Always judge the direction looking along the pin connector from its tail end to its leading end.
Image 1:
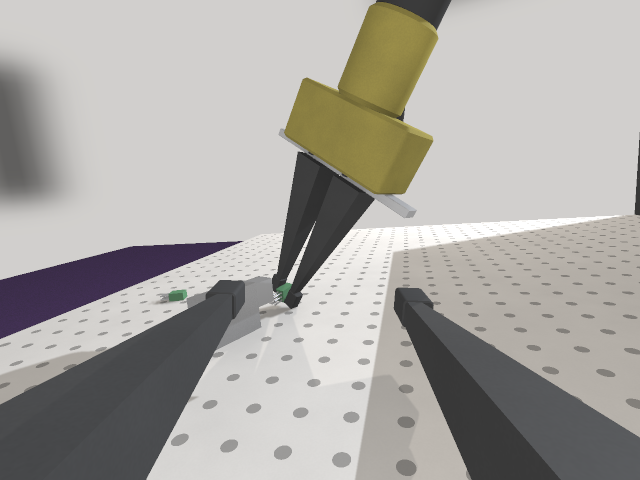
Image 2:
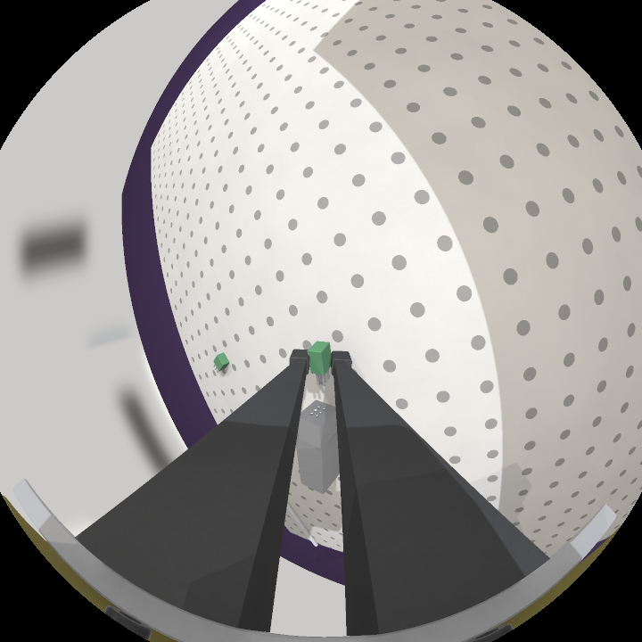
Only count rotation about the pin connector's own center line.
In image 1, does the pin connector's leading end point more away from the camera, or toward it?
toward
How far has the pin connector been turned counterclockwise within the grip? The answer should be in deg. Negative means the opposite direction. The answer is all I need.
-23
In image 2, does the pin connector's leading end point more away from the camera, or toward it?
away
